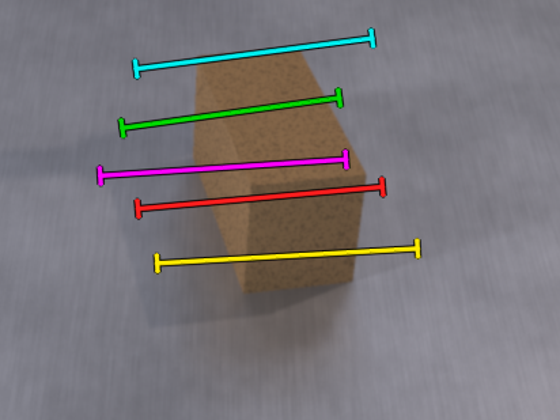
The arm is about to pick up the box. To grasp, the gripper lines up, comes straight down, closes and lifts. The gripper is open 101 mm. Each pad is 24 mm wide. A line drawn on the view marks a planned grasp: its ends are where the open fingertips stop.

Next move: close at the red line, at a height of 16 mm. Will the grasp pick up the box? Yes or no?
Yes
